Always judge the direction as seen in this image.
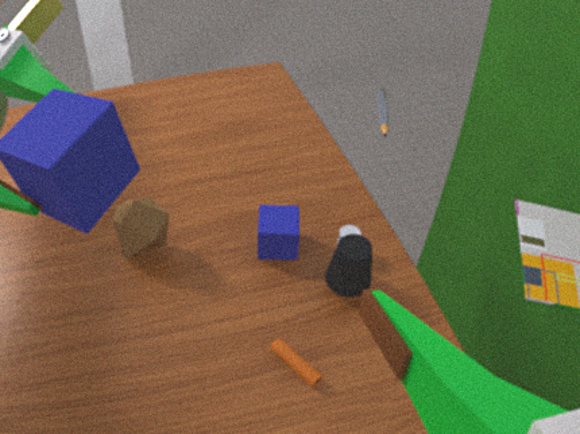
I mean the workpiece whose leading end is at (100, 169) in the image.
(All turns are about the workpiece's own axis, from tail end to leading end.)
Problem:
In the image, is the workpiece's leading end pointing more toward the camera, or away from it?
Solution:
toward
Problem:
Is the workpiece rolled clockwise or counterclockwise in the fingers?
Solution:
clockwise
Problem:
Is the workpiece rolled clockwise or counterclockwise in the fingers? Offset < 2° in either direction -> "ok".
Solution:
clockwise
